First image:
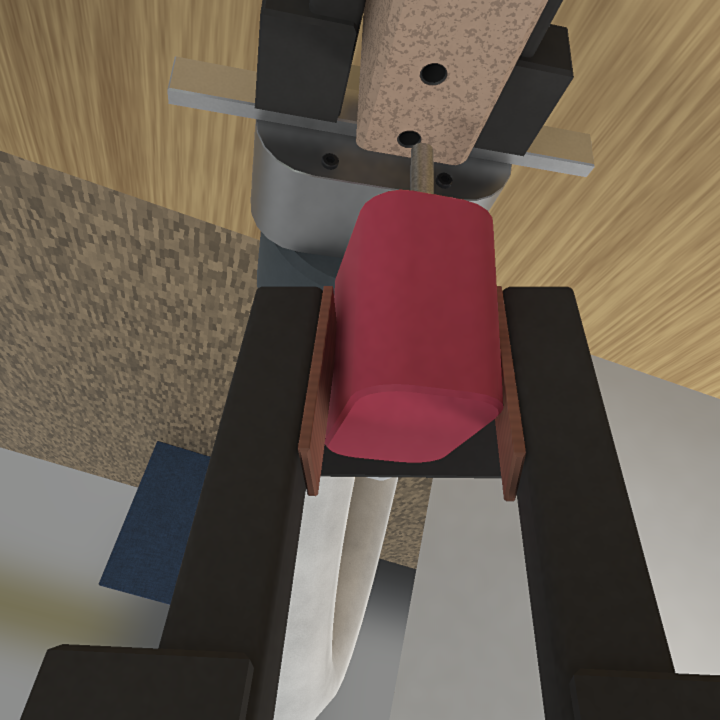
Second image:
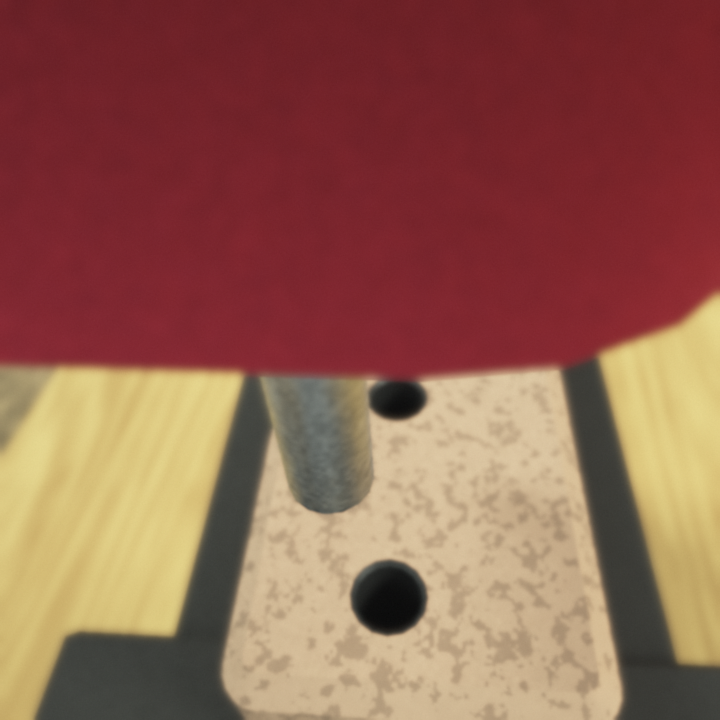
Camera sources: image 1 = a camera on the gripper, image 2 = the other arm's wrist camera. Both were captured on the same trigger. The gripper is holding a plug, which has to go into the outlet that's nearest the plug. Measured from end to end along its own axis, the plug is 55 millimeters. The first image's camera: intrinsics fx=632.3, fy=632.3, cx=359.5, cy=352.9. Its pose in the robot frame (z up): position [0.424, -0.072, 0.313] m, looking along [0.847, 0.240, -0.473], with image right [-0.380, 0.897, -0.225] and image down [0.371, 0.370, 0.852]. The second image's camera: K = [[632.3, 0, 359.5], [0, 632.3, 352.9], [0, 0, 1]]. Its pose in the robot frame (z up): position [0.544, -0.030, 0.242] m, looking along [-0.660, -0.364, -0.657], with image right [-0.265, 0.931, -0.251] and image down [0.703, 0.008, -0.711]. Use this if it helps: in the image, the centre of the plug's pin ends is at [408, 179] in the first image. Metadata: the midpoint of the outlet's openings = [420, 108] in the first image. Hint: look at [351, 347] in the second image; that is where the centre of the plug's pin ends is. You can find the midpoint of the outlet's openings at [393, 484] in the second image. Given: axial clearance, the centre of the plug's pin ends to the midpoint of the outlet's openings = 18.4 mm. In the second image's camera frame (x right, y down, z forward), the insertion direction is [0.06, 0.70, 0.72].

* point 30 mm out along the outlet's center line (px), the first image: [420, 221]
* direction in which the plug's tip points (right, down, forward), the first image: [0.04, -0.91, 0.42]
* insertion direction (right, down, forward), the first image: [0.04, -0.91, 0.42]
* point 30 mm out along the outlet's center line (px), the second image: [380, 154]
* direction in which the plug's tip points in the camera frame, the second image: [0.06, 0.70, 0.72]
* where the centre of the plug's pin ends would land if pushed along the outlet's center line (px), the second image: [367, 505]
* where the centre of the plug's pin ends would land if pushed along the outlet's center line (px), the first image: [409, 114]
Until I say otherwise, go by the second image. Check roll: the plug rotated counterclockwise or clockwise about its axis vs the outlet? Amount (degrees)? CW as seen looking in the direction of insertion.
1 degree clockwise
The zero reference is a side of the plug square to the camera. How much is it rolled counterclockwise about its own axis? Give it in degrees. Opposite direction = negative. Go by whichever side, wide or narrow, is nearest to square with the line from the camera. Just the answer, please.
-10
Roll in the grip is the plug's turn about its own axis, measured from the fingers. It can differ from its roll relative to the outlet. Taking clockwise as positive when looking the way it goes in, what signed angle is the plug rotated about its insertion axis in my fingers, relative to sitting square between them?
16°
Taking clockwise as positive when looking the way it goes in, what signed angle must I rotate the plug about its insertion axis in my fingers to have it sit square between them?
-16°
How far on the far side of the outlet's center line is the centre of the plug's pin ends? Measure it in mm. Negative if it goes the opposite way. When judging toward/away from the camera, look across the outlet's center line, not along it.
-1.8
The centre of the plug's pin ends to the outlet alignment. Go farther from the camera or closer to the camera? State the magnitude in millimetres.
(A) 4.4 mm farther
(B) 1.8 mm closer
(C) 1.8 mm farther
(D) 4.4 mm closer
C
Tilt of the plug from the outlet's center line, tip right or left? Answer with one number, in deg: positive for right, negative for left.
0
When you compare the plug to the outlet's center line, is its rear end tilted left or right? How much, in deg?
0 degrees
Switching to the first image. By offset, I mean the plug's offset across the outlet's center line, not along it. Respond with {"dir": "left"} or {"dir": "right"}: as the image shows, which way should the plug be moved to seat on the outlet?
{"dir": "right"}
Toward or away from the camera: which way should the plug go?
Toward the camera
